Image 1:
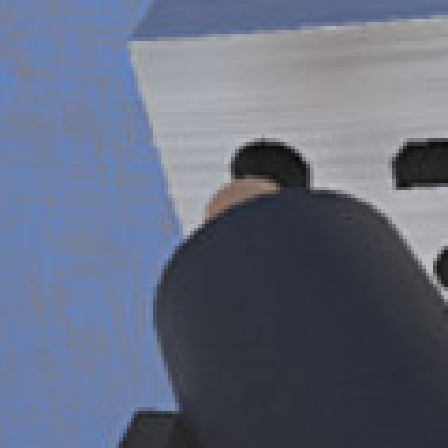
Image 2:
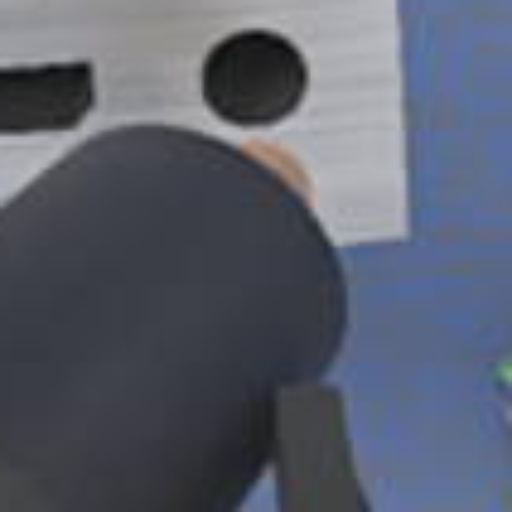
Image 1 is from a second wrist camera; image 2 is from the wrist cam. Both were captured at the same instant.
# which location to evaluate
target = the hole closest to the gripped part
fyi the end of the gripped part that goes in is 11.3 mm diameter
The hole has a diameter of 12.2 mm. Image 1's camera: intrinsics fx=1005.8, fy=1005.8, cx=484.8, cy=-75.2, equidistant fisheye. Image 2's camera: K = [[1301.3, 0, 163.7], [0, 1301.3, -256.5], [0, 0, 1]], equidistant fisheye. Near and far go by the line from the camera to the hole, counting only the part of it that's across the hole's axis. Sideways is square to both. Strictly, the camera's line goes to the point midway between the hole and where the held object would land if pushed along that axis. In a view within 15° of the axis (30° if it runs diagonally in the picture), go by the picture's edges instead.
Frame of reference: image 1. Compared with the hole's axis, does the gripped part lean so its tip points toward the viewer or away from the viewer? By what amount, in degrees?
11 degrees away
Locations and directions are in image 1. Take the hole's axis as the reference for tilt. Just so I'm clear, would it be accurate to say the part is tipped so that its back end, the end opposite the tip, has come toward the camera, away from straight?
Yes
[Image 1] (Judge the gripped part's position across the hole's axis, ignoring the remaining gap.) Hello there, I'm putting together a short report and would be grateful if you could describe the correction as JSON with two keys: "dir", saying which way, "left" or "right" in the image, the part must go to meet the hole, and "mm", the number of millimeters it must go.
{"dir": "right", "mm": 2}
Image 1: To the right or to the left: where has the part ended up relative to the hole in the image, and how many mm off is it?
To the left, 2 mm
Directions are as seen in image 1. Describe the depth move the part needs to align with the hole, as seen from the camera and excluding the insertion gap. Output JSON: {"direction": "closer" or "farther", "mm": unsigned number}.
{"direction": "farther", "mm": 5}
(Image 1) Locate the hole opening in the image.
(271, 174)
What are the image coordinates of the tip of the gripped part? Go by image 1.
(245, 213)
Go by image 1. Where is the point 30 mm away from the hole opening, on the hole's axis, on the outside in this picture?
(228, 312)
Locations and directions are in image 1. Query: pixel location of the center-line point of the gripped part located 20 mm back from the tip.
(288, 307)
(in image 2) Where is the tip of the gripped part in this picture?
(261, 188)
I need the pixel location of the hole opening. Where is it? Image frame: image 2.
(254, 79)
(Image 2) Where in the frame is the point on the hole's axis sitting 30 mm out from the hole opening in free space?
(275, 207)
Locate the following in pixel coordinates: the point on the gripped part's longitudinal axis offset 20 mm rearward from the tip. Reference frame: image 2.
(176, 286)
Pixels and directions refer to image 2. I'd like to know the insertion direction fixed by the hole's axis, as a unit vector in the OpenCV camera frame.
[0.00, -0.14, 0.99]
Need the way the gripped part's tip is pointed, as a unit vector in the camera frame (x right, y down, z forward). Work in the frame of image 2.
[0.44, -0.15, 0.89]
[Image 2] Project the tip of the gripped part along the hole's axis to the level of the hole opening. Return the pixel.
(251, 121)
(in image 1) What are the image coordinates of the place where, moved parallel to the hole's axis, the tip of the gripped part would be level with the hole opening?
(268, 144)
